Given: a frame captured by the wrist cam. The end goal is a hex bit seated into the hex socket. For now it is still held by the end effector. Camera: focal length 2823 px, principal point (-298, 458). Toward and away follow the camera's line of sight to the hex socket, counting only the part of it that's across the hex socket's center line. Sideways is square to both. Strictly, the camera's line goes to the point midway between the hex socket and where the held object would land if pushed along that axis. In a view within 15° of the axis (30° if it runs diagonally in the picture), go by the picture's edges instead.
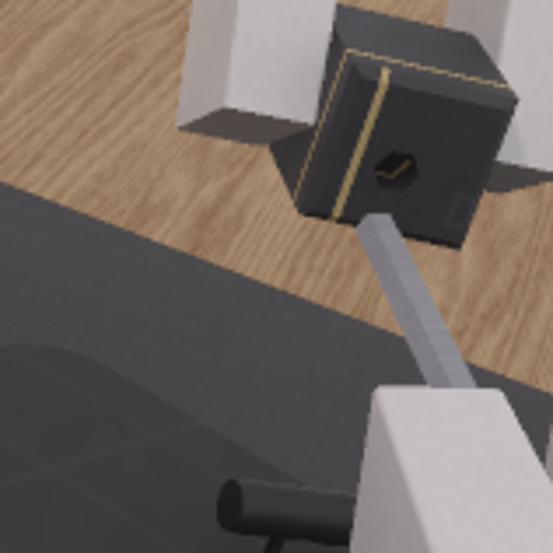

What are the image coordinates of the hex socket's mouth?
(396, 171)
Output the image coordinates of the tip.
(375, 229)
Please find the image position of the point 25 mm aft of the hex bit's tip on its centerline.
(444, 369)
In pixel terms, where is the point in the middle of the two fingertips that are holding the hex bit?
(511, 506)
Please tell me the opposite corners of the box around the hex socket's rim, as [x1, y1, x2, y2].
[374, 151, 418, 192]
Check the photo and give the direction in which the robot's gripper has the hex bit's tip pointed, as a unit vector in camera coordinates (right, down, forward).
[0.03, -0.44, 0.90]
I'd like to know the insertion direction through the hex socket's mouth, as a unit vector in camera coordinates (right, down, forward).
[0.01, -0.46, 0.89]
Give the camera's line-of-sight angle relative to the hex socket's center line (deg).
25°
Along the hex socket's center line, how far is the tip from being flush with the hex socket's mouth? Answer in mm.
13.4 mm
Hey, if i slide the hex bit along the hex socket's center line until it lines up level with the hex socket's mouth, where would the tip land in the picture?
(341, 162)
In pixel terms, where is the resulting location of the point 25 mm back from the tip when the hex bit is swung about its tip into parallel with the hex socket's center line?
(451, 377)
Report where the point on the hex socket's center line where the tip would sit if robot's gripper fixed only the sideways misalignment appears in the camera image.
(434, 239)
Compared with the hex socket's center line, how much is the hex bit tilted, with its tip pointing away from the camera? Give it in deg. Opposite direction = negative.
2
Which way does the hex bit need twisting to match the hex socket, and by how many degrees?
Clockwise, 12°
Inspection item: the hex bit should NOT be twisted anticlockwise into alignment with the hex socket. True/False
True
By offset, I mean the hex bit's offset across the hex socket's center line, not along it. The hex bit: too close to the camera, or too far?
Too close
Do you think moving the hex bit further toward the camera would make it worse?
Yes
